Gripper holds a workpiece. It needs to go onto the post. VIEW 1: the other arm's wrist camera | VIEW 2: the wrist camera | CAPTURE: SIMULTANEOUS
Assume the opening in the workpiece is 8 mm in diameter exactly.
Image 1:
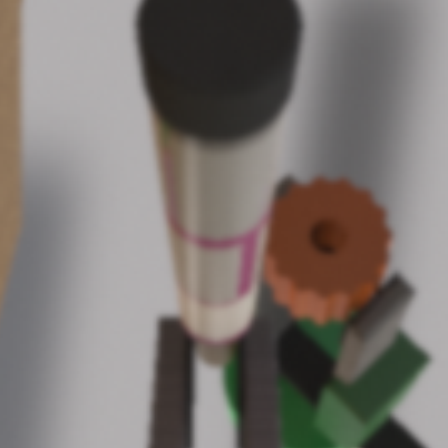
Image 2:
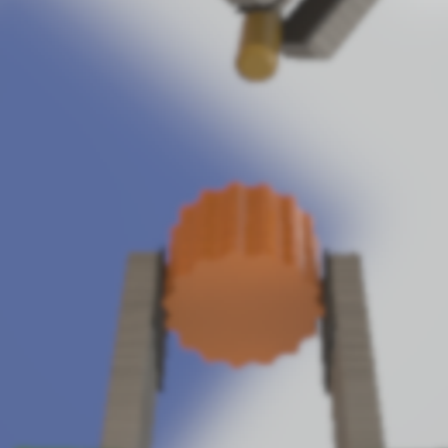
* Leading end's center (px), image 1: [328, 235]
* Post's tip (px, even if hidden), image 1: [215, 349]
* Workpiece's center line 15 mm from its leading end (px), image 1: [324, 259]
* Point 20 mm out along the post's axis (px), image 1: [215, 366]
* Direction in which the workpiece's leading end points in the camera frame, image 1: [-0.05, -0.30, -0.95]
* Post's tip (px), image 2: [255, 67]
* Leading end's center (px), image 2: [243, 241]
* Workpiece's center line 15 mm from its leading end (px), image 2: [243, 294]
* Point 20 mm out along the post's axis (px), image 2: [246, 128]
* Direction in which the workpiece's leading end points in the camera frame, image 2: [0.01, -0.61, 0.80]
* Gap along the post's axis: 5 mm
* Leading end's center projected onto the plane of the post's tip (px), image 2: [245, 226]
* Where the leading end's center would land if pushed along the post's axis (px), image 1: [330, 229]

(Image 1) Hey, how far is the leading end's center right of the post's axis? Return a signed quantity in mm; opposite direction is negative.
+24

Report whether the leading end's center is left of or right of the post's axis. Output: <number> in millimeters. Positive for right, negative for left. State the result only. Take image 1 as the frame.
+24

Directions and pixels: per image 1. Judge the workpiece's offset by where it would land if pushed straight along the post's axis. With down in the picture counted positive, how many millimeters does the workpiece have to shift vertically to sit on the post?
25 mm

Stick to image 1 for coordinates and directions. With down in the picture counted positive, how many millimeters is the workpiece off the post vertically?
-25 mm

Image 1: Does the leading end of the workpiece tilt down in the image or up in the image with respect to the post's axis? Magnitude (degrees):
Up, 2.7°
